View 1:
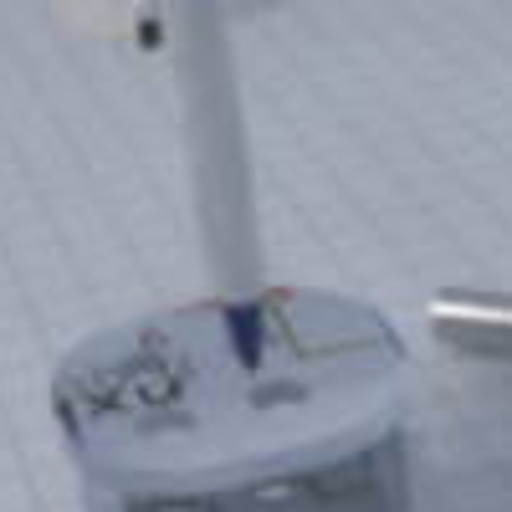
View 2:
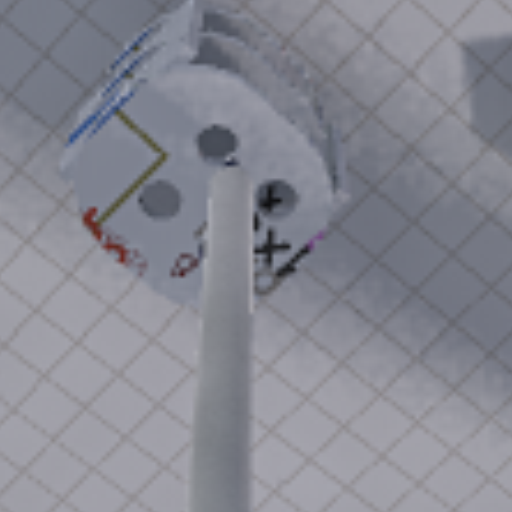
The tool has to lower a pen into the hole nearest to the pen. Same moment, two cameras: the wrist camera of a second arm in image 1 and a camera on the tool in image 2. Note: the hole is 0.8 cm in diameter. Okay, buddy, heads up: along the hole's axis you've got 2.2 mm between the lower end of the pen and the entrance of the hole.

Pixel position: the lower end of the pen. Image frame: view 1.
(256, 390)
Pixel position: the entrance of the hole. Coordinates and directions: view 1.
(279, 395)
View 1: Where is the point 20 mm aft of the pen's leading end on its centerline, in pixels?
(233, 251)
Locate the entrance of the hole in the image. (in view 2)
(216, 145)
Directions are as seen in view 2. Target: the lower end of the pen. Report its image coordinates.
(232, 156)
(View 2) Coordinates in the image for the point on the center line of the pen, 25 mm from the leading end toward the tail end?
(230, 208)
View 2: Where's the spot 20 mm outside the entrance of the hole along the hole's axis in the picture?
(213, 185)
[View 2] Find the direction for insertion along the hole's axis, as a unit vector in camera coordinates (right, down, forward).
[0.00, -0.29, 0.96]
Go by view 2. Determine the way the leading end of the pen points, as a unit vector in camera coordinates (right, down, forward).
[-0.01, -0.29, 0.96]
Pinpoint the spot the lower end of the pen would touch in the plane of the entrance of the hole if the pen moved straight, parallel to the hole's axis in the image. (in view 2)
(232, 152)
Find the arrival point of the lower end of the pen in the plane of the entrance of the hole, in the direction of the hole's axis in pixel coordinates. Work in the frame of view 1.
(258, 405)
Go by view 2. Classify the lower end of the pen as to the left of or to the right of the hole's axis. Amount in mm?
3.0 mm right
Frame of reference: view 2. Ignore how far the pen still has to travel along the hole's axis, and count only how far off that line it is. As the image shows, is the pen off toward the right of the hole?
Yes
